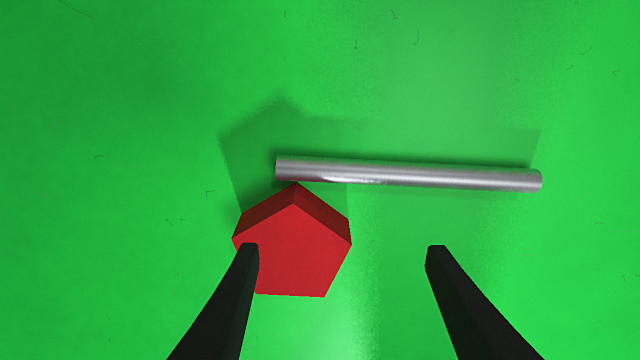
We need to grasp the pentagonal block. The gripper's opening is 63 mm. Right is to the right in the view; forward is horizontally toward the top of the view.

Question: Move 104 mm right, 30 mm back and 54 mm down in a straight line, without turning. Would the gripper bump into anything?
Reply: No.
